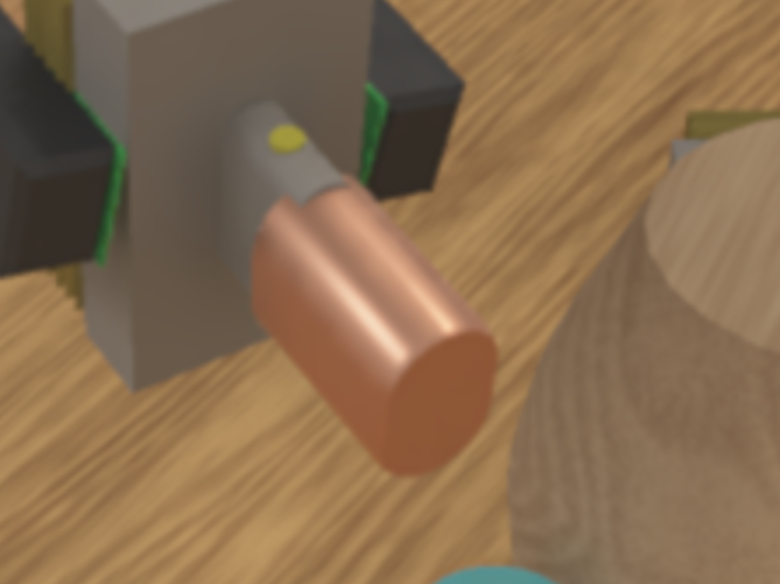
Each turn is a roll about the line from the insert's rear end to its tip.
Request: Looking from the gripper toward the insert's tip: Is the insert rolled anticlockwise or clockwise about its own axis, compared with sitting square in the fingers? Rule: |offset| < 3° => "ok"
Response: Clockwise
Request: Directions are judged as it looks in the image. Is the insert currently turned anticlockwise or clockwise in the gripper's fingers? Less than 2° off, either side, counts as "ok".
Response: Anticlockwise
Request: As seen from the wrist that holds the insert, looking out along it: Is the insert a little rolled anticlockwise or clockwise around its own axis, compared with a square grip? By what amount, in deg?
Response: Clockwise, 11.4°
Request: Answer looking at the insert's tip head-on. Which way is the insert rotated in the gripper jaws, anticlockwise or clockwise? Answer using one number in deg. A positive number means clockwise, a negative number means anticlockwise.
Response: -11.4
